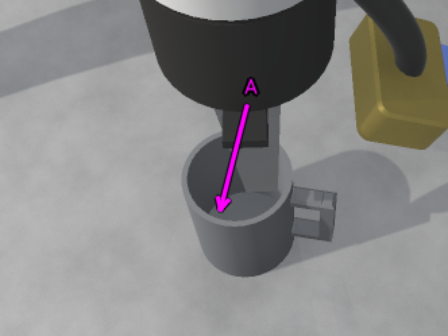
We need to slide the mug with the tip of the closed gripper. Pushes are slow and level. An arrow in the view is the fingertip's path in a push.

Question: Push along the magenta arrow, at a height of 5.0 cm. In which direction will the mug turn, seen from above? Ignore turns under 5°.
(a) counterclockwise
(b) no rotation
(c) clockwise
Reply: a

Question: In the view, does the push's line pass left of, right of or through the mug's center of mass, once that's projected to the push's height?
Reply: Left of it

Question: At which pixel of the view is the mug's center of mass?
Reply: (252, 211)

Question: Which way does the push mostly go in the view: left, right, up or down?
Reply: down
